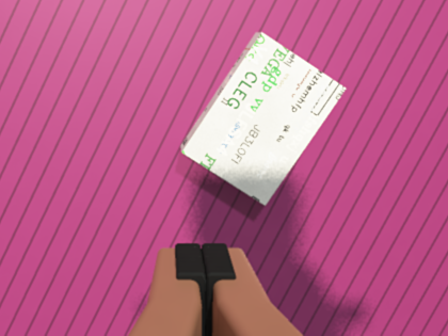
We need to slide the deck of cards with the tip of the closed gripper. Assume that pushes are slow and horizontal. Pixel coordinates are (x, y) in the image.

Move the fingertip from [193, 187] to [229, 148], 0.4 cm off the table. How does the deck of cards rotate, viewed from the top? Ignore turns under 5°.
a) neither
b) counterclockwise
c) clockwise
a
